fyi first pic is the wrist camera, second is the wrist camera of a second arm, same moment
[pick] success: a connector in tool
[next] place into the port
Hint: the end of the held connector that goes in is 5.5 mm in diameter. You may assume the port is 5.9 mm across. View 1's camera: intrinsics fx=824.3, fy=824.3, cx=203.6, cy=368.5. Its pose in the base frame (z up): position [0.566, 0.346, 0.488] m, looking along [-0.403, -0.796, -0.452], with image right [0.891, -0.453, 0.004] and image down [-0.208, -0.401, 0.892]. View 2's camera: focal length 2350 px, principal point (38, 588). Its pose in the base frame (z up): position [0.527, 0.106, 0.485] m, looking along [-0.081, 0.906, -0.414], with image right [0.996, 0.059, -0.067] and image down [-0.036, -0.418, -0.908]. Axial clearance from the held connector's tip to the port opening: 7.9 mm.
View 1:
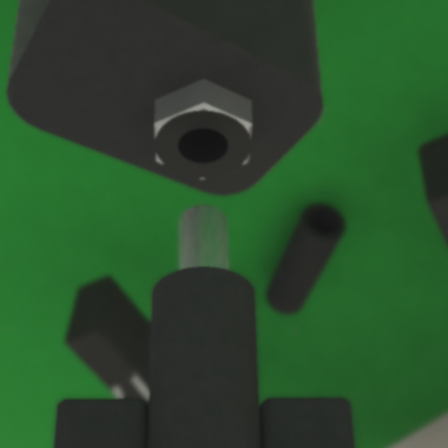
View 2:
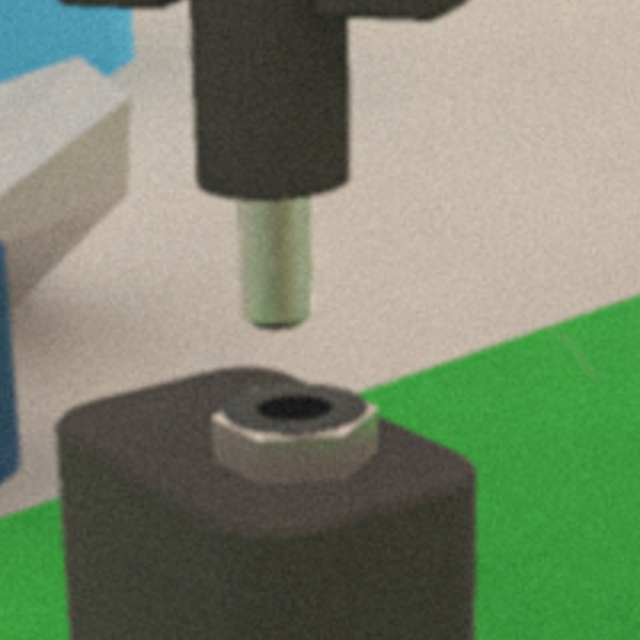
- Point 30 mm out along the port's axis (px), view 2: (286, 21)
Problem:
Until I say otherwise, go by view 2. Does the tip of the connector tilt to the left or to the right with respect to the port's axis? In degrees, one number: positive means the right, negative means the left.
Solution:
0.0
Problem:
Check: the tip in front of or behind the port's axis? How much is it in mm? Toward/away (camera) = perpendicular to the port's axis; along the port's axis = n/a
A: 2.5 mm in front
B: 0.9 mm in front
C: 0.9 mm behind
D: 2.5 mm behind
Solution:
A
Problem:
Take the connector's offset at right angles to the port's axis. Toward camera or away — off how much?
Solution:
2.5 mm toward the camera.
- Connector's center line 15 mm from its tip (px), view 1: (203, 327)
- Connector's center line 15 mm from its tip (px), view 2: (271, 126)
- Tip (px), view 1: (203, 214)
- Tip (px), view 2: (276, 322)
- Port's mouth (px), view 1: (203, 145)
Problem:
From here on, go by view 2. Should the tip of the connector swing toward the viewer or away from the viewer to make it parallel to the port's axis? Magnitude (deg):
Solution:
0.0 degrees
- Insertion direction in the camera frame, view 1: [0.00, -0.89, 0.45]
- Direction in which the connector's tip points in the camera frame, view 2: [0.07, 0.91, 0.41]
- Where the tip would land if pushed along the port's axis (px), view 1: (202, 161)
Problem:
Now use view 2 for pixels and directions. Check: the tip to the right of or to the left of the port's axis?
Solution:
Left
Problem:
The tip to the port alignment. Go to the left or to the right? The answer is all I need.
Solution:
Right
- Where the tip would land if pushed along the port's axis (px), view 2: (279, 420)
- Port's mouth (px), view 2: (294, 408)
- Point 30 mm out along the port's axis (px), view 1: (204, 374)
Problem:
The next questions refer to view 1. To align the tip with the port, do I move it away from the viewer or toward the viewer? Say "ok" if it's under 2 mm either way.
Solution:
Toward
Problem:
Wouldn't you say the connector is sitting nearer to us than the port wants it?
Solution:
No
